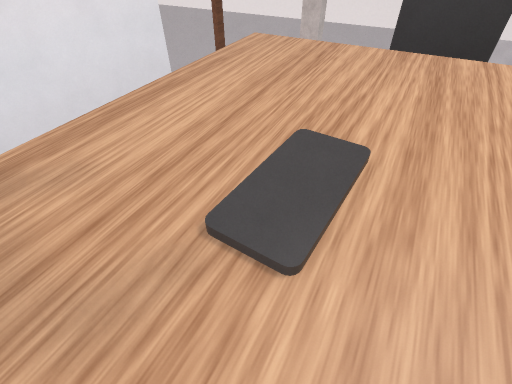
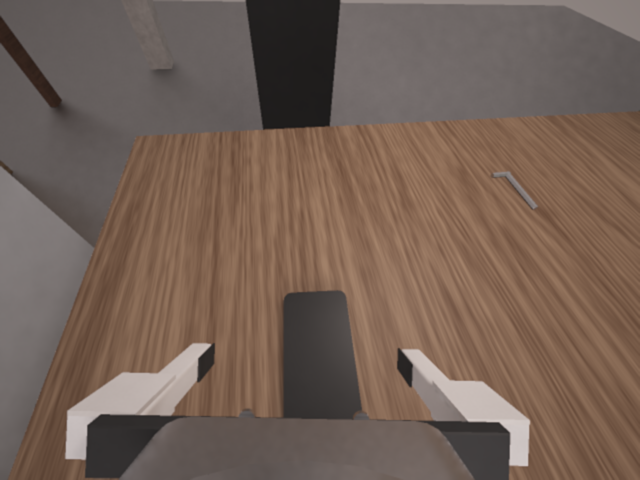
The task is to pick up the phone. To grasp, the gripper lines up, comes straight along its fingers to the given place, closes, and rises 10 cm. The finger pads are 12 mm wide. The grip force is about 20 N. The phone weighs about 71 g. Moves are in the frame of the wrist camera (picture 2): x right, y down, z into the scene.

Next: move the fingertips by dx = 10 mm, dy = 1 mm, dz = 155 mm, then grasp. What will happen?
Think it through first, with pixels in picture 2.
Open fingertips: (277, 296) and (367, 299)
Their height above the table: 8 mm
Way in: clear.
The fingers overlap it by 5 mm from their tips.
Width at the pads: 69 mm
Once gripped, the pads press on it head-on.
Weight: about 71 g
Center of mass: (319, 361)
The pads can hold that.
Answer: It's held firmly, and lifts cleanly.
